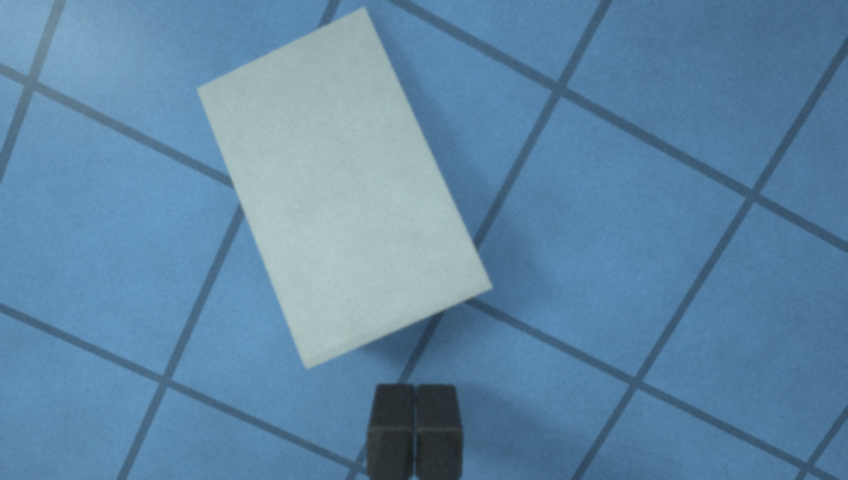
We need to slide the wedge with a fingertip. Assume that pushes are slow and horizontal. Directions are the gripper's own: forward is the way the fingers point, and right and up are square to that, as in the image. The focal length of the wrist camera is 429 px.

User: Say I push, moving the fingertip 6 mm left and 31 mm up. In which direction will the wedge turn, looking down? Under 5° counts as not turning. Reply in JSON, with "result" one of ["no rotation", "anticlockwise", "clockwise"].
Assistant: {"result": "no rotation"}

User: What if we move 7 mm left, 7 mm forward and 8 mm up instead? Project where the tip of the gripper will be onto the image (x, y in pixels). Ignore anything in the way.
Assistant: [388, 363]
